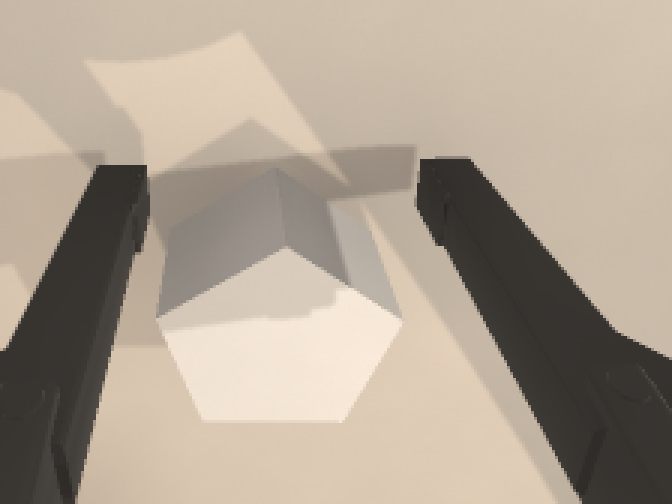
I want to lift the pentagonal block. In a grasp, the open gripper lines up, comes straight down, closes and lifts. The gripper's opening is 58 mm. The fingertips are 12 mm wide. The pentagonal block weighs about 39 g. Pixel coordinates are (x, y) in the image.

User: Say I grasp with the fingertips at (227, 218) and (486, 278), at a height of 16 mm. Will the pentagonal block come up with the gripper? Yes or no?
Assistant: No
